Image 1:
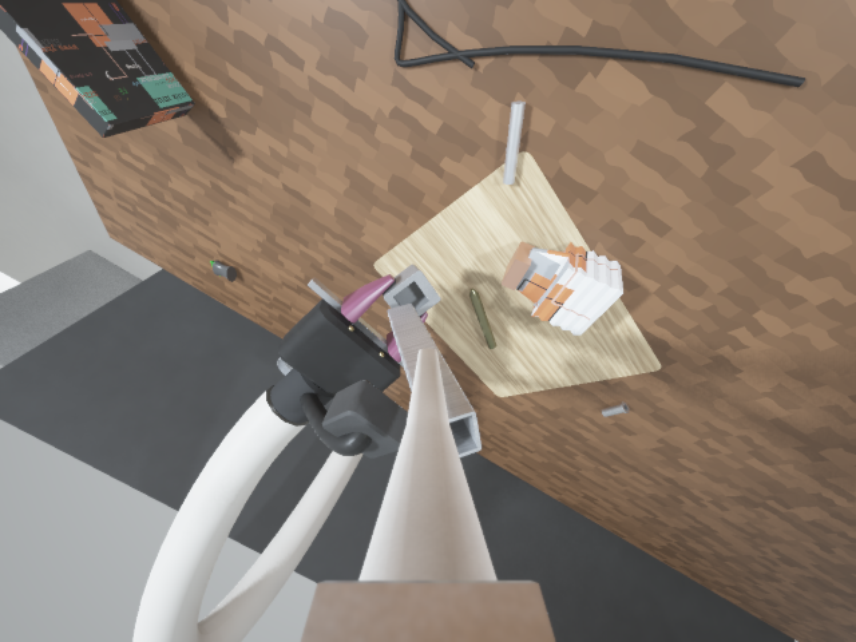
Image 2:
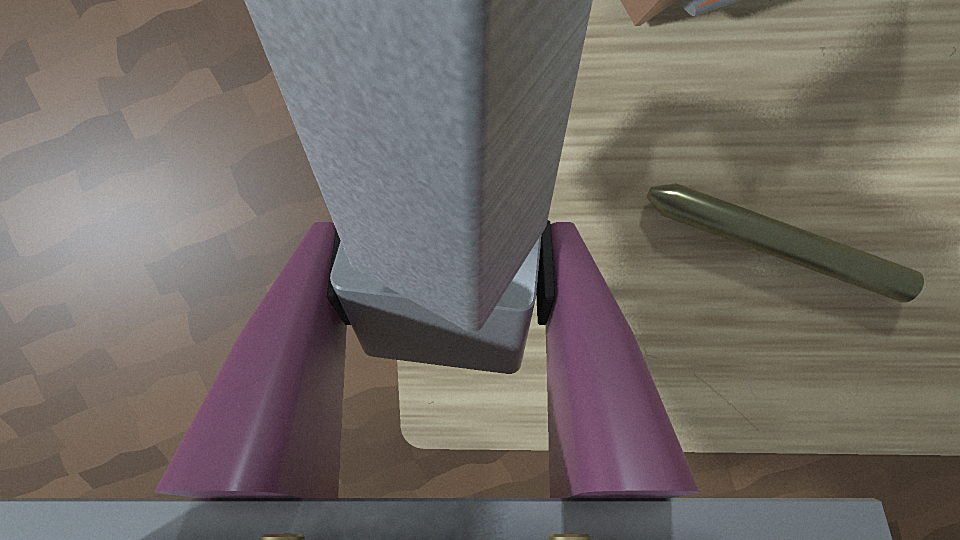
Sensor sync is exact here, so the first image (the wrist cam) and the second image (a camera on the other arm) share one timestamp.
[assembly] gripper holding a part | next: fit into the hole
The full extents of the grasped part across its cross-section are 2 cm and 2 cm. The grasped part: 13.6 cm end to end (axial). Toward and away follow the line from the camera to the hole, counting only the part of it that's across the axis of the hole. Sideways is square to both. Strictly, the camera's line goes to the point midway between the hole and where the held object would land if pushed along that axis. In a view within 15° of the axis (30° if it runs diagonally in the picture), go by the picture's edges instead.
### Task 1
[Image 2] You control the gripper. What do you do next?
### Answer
Turn the part 23 degrees counterclockwise, as seen from its back end. Shift the part 0.6 mm left and 14.7 mm to the far side. Then push it straight in.
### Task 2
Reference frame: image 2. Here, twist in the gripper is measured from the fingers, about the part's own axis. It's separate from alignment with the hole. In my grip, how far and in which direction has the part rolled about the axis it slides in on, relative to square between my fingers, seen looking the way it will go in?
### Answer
12° counterclockwise
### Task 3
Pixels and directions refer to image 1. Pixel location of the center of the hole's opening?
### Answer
(411, 299)
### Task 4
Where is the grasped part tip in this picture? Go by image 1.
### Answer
(402, 317)
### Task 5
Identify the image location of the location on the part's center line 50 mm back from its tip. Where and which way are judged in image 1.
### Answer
(414, 344)
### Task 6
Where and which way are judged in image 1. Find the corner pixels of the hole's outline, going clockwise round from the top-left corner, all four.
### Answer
(392, 296), (414, 280), (429, 301), (408, 316)
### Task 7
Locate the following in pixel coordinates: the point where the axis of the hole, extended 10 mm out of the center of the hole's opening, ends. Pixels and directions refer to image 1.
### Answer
(413, 302)
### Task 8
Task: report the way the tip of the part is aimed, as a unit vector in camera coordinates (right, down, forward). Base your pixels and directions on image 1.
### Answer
[-0.22, -0.35, 0.91]
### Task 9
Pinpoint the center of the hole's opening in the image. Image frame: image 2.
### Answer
(443, 207)
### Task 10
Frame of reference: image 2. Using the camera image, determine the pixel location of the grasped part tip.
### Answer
(450, 241)
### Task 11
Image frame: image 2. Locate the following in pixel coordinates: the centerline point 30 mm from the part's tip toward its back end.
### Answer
(436, 56)
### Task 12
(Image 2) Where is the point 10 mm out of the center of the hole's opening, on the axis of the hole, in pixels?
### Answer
(440, 168)
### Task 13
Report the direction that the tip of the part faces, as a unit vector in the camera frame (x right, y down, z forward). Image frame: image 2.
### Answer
[-0.01, 0.49, 0.87]
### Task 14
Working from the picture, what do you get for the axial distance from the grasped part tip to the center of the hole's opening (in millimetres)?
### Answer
12.2 mm
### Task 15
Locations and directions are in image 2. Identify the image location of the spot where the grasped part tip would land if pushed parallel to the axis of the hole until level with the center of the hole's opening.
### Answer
(453, 284)
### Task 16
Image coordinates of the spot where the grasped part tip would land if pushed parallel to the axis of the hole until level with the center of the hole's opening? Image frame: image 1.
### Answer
(400, 313)
